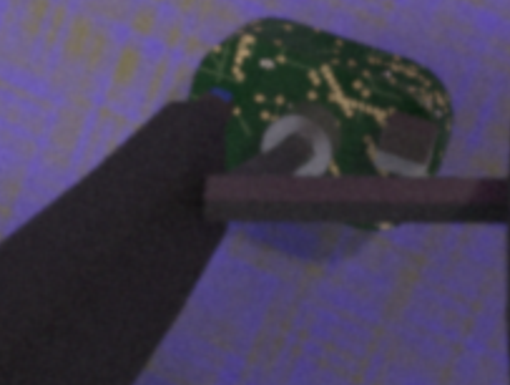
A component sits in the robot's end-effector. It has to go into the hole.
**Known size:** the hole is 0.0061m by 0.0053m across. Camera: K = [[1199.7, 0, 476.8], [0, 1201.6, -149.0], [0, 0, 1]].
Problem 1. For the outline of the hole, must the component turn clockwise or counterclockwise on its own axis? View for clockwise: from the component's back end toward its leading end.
Clockwise

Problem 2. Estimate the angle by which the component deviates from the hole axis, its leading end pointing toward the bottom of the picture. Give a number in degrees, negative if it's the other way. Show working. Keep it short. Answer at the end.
Leading end at (295,152)
50 mm back along its center line: (265,174)
If it were straight, that would be at (186,291)
The difference has a component of 110.7 px toward the top of the picture
At about 7.25 px/mm, that's 110.7 / 7.25 = 15.3 mm
Its back end leans asin(15.3 / 50) = 18° that way, so its leading end points toward the bottom of the picture
Answer: +18

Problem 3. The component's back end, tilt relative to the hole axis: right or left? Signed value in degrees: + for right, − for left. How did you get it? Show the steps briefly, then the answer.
Leading end at (295,152)
50 mm back along its center line: (265,174)
If it were straight, that would be at (186,291)
The difference has a component of 73.0 px right
At about 7.31 px/mm, that's 73.0 / 7.31 = 10.0 mm
Its back end leans asin(10.0 / 50) = 12° that way, so its leading end points left
Answer: +12

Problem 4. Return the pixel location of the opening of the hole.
(296,149)

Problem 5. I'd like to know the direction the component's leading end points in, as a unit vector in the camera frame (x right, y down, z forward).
[-0.07, 0.19, 0.98]

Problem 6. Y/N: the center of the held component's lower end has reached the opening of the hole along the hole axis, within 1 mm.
Yes

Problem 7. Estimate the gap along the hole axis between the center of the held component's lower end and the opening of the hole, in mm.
1.0 mm

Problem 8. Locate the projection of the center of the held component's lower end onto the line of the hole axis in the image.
(294,151)

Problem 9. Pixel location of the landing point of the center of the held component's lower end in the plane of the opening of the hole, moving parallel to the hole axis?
(296,150)

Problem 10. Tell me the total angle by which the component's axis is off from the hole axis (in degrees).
21°
